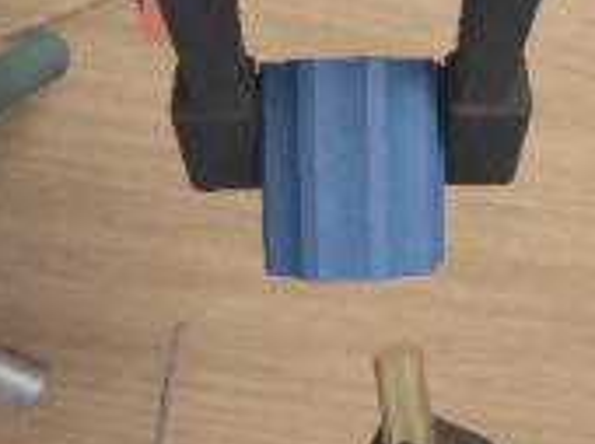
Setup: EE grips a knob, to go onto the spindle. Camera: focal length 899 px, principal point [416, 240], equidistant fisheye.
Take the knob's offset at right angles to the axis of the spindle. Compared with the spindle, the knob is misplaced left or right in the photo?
Left

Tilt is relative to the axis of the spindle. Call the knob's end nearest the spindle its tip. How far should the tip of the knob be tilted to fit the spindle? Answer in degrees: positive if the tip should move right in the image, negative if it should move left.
+6°

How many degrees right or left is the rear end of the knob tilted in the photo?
6° right.
